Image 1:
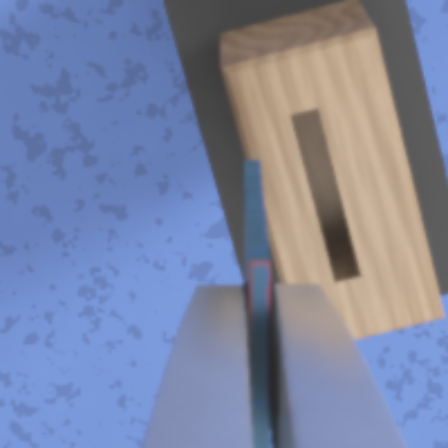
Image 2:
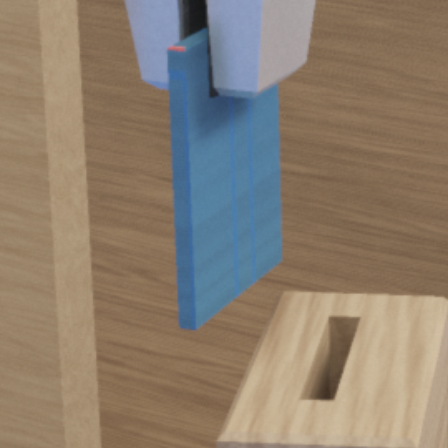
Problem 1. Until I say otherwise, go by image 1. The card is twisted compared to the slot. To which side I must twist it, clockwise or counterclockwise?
Counterclockwise

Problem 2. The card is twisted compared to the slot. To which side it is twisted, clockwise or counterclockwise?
Clockwise

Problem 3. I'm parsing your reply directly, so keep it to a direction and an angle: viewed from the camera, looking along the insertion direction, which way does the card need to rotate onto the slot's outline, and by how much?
counterclockwise 15°

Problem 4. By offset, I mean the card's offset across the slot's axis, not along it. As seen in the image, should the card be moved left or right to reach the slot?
Right

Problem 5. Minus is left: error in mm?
-11 mm

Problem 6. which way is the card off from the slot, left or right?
left

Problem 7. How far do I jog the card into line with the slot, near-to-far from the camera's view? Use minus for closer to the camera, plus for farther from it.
-2 mm
